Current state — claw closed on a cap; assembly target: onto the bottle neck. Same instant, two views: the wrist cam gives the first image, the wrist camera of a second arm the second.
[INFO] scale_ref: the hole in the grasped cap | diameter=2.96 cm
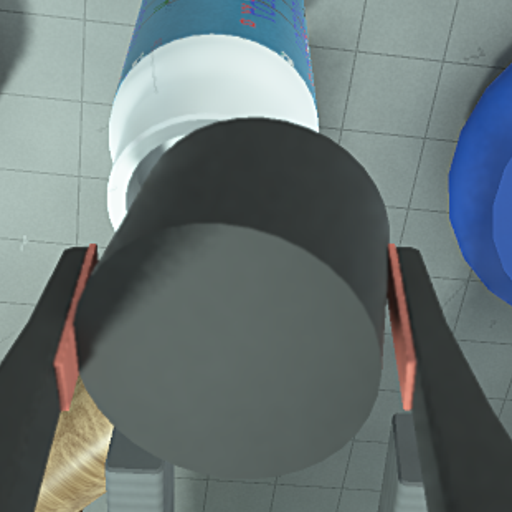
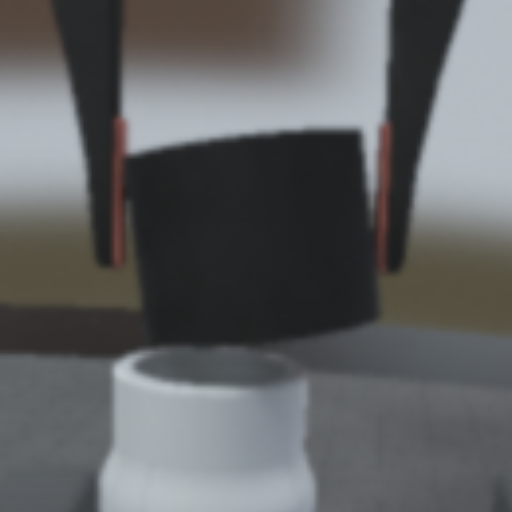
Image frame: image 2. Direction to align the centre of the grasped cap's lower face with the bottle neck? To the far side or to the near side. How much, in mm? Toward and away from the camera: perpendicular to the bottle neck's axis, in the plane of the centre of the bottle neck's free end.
Far side, 0.3 mm
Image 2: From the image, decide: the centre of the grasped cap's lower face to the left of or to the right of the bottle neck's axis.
Right
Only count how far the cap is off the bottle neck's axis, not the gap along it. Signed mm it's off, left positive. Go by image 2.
-7.4 mm
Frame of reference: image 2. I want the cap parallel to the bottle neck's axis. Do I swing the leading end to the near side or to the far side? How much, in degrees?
Far side, 4.1 degrees
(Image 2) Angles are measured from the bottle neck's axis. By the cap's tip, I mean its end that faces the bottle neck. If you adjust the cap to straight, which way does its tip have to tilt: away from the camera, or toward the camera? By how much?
Away from the camera, 4.1 degrees
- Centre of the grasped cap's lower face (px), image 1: (262, 232)
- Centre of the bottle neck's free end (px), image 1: (209, 205)
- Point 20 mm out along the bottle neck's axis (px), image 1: (202, 296)
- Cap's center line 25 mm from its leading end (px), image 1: (228, 348)
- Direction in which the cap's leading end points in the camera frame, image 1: [0.12, -0.42, 0.90]
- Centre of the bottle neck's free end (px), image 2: (211, 366)
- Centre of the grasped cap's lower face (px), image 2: (263, 327)
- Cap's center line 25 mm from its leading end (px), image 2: (243, 157)
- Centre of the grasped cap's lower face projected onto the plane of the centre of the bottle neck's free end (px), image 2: (261, 368)
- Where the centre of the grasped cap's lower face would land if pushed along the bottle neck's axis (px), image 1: (262, 206)
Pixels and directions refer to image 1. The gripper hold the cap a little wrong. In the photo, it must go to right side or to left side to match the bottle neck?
Left side
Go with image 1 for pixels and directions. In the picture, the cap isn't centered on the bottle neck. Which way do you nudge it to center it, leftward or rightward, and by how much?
Leftward, 7.4 mm
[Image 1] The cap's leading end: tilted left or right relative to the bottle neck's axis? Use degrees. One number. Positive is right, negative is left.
+9.5
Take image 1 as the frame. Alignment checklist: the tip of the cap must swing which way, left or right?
left
